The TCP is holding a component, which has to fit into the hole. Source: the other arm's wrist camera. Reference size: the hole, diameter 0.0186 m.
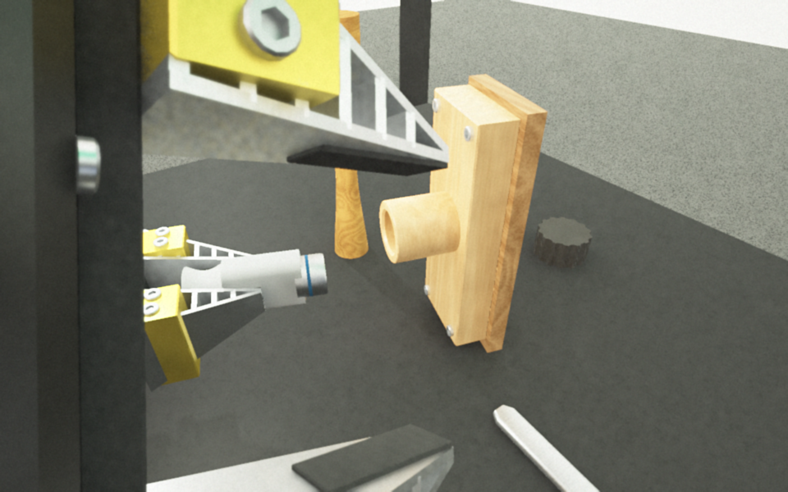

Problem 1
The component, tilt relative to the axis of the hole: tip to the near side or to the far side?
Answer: near side
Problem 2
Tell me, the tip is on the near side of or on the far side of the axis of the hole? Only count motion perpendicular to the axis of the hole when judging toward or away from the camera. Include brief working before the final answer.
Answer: Tip at [325, 273], hole at [388, 232]
Gap along the axis ≈ 28.9 mm
Pushed straight in, it lands at [389, 261]
Its miss has a component of 4.2 px to the far side
Scale that way ≈ 0.52 px/mm
Offset = 4.2 / 0.52 = 8.1 mm
=> far side
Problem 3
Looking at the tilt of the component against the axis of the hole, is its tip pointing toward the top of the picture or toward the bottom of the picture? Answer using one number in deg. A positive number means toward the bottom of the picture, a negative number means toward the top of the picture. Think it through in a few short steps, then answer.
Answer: Tip at [325, 273]
30 mm back along its center line: [254, 283]
If it were straight, that would be at [254, 287]
The difference has a component of 3.9 px toward the top of the picture
At about 2.38 px/mm, that's 3.9 / 2.38 = 1.6 mm
Its tail end leans asin(1.6 / 30) = 3° that way, so its tip points toward the bottom of the picture
=> +3
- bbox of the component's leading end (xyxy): [322, 254, 327, 292]
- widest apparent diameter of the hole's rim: 43 px
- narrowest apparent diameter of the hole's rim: 10 px
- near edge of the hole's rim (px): [393, 230]
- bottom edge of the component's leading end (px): [327, 292]
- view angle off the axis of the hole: 76 degrees
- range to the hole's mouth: 20.2 cm
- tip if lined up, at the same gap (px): [321, 244]
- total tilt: 5 degrees
